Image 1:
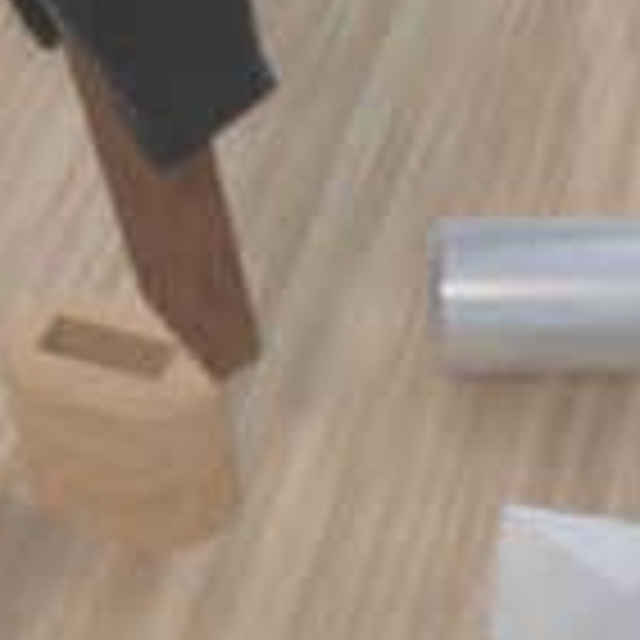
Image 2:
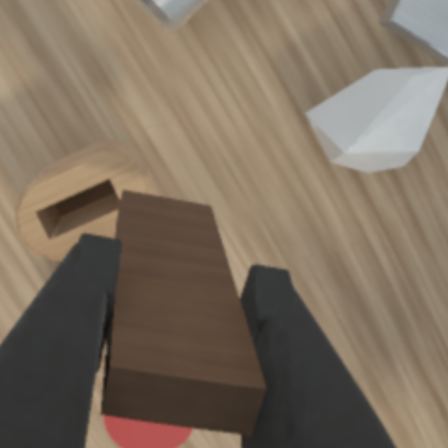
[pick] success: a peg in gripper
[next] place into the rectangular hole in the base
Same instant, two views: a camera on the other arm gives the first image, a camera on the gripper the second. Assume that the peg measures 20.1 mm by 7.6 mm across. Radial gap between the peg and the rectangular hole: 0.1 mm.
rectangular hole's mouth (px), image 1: (107, 347)
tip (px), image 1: (201, 326)
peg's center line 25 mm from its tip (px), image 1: (163, 190)
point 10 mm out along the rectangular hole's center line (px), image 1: (98, 295)
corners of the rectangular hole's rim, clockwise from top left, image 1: (57, 313), (181, 345), (158, 382), (32, 348)
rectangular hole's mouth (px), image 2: (79, 209)
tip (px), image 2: (163, 213)
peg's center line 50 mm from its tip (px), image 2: (174, 320)
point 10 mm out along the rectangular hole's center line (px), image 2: (75, 218)
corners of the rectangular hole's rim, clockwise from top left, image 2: (35, 211), (109, 178), (123, 207), (49, 240)
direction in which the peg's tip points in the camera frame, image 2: [-0.01, -0.31, 0.95]
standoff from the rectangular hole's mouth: 15.7 mm
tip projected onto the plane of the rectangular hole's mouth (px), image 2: (161, 200)
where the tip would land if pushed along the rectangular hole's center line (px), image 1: (210, 408)
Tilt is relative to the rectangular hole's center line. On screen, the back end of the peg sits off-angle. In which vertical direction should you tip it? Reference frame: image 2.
Up
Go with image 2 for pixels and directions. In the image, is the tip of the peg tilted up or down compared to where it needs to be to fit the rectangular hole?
up
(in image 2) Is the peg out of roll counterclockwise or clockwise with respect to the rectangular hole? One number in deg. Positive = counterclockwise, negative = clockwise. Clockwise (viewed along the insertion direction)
-35
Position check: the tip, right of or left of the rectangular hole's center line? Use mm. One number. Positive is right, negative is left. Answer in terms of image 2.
20.2
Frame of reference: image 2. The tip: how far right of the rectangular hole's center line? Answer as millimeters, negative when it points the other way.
20.2
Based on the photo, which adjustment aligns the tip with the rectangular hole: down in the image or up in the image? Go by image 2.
down
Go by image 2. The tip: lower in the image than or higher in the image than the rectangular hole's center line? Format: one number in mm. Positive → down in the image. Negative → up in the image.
-2.3
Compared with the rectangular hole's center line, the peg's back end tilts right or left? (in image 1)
left
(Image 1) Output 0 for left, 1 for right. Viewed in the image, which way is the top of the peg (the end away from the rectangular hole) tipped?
0
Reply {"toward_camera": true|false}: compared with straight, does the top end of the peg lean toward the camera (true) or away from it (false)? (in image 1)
{"toward_camera": true}
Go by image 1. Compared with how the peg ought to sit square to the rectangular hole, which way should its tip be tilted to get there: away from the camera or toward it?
Toward it
